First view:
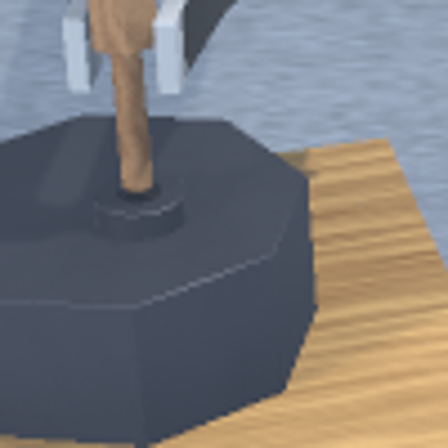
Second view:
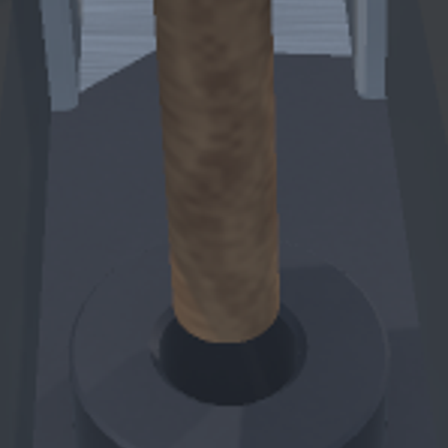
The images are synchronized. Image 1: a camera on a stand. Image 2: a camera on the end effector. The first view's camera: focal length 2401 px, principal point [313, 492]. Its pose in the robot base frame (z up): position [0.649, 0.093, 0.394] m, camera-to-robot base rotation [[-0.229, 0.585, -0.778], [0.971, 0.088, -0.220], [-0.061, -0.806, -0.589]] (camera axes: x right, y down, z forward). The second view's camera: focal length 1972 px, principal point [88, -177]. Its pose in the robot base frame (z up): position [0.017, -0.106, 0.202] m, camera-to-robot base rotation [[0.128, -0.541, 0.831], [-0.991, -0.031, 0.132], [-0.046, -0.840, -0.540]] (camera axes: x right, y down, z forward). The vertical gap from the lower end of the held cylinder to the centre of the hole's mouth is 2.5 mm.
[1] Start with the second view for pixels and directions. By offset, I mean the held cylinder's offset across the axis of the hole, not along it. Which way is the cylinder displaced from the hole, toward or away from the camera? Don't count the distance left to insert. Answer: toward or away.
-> away
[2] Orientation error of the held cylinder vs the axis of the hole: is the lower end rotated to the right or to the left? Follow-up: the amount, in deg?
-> right, 1°
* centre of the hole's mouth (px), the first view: [139, 192]
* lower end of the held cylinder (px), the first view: [138, 185]
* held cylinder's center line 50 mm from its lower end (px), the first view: [122, 9]
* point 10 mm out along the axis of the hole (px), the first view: [135, 158]
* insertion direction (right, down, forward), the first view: [0.06, 0.81, 0.59]
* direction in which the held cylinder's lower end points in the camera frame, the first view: [0.04, 0.81, 0.59]
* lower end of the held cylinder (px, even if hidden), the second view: [226, 310]
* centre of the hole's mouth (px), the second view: [228, 344]
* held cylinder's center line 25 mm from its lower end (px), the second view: [214, 52]
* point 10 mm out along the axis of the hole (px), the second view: [227, 249]
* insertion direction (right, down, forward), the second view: [0.05, 0.84, 0.54]
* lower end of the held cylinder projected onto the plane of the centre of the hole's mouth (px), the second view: [226, 333]
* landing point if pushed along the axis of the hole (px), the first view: [139, 194]
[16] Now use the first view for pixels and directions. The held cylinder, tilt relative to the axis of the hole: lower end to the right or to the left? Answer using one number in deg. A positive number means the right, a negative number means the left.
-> -1
